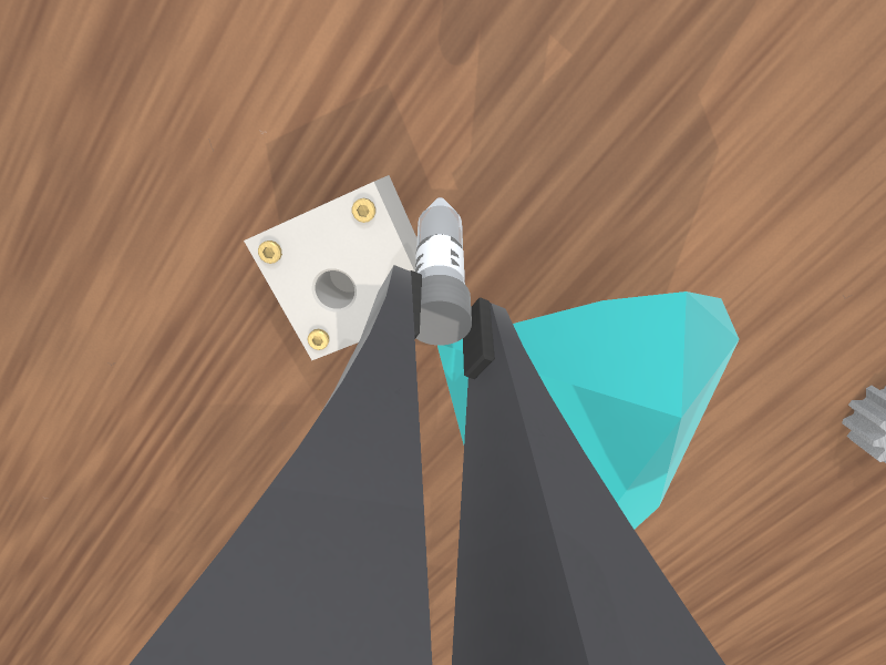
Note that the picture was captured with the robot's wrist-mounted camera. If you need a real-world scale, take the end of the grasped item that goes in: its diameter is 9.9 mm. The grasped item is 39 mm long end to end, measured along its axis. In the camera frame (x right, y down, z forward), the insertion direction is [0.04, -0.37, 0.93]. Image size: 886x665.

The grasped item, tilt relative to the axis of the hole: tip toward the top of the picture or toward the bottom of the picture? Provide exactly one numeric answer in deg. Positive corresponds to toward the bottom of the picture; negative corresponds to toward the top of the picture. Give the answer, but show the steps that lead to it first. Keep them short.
Tip at (440, 202)
30 mm back along its center line: (439, 288)
If it were straight, that would be at (432, 221)
The difference has a component of 71.1 px toward the bottom of the picture
At about 5.27 px/mm, that's 71.1 / 5.27 = 13.5 mm
Its back end leans asin(13.5 / 30) = 27° that way, so its tip points toward the top of the picture
=> -27
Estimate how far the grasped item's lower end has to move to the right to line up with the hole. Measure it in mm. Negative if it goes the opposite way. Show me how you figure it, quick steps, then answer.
Tip at (440, 202), hole at (334, 290)
Gap along the axis ≈ 12.1 mm
Pushed straight in, it lands at (442, 196)
Its miss has a component of 111.9 px to the right
Scale that way ≈ 3.66 px/mm
Offset = 111.9 / 3.66 = 30.6 mm
=> -30.6
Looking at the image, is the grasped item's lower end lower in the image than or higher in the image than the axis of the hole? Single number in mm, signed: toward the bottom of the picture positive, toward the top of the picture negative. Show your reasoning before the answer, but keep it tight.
Tip at (440, 202), hole at (334, 290)
Gap along the axis ≈ 12.1 mm
Pushed straight in, it lands at (442, 196)
Its miss has a component of 94.6 px toward the top of the picture
Scale that way ≈ 3.67 px/mm
Offset = 94.6 / 3.67 = 25.8 mm
=> -25.8
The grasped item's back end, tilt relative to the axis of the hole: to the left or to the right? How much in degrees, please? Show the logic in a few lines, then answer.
Tip at (440, 202)
30 mm back along its center line: (439, 288)
If it were straight, that would be at (432, 221)
The difference has a component of 5.4 px to the right
At about 5.32 px/mm, that's 5.4 / 5.32 = 1.0 mm
Its back end leans asin(1.0 / 30) = 2° that way, so its tip points to the left
=> Right, 2 degrees
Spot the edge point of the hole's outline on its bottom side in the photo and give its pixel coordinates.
(335, 309)
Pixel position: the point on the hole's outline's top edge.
(332, 271)
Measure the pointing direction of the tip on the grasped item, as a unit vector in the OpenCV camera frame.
[0.00, -0.75, 0.67]
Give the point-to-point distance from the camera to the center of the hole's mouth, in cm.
13.9 cm
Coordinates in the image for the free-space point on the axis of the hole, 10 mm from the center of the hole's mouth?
(324, 301)
